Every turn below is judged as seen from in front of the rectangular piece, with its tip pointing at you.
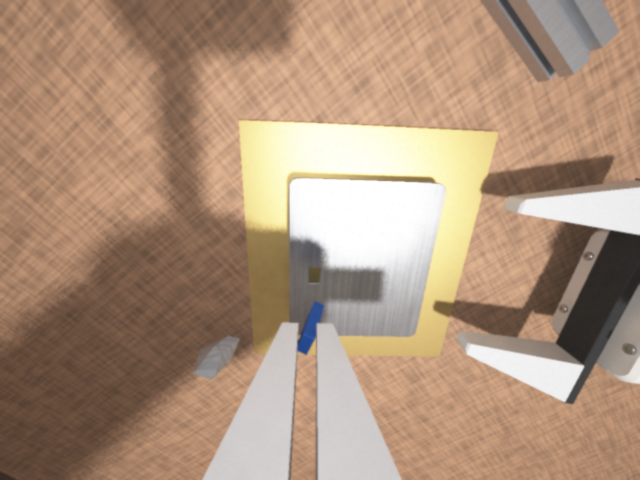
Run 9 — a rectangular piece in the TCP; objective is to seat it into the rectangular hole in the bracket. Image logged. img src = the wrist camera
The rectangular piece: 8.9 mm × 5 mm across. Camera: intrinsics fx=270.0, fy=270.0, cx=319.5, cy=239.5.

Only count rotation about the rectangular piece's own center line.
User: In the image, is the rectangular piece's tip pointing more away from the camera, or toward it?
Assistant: away
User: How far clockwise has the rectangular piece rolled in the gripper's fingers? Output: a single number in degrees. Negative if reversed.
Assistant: -21.4
